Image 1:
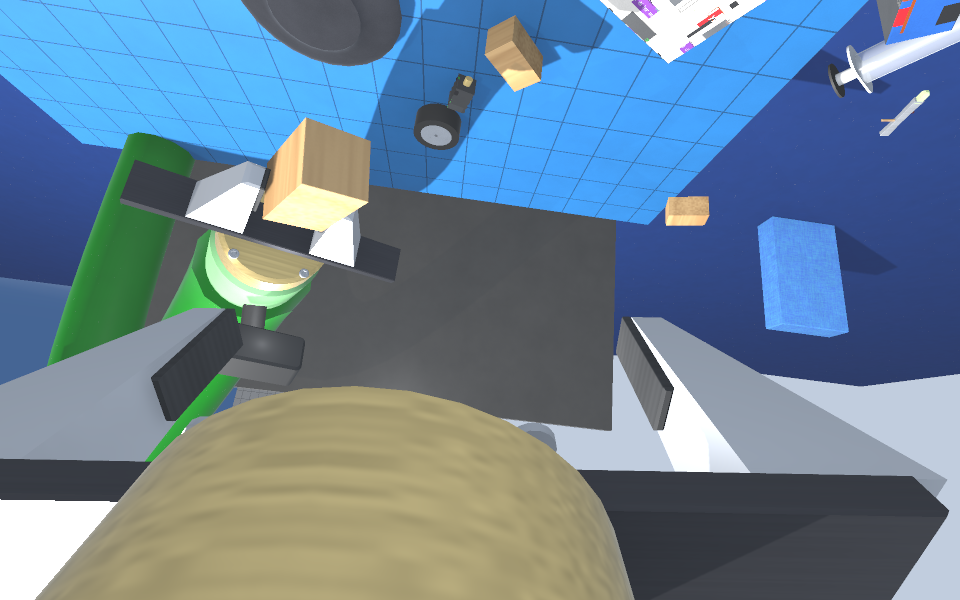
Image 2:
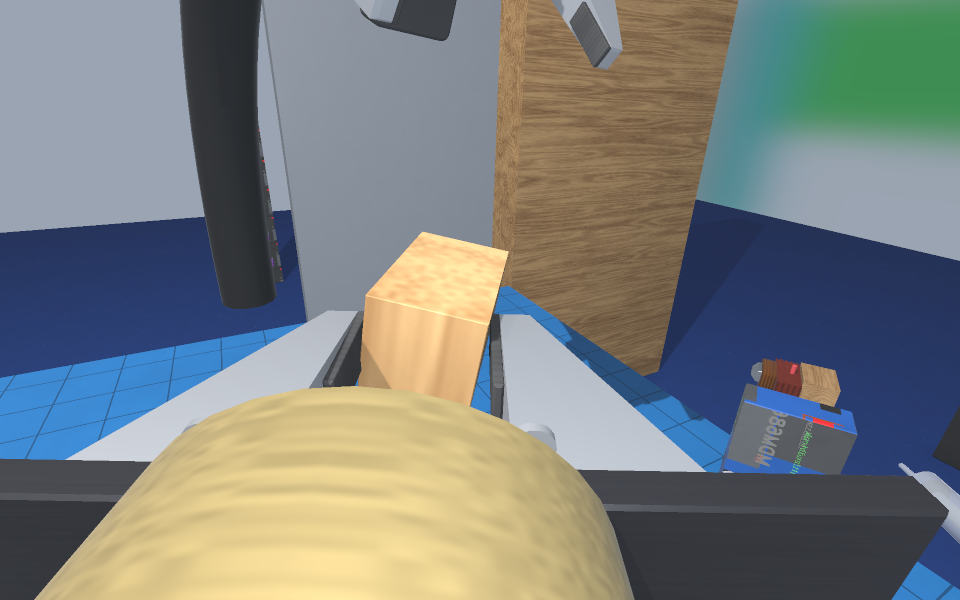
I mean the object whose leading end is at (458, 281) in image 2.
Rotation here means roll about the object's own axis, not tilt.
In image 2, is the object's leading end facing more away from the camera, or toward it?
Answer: away
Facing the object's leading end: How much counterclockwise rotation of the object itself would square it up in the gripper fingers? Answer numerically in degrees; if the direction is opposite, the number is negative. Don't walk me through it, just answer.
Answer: -10
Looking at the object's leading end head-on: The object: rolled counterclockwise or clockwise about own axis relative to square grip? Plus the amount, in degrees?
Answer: 10 degrees counterclockwise
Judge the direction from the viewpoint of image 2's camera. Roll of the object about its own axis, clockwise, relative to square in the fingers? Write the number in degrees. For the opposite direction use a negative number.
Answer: 10
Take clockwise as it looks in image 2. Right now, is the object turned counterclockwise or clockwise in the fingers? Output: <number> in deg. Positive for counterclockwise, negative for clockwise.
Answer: -10
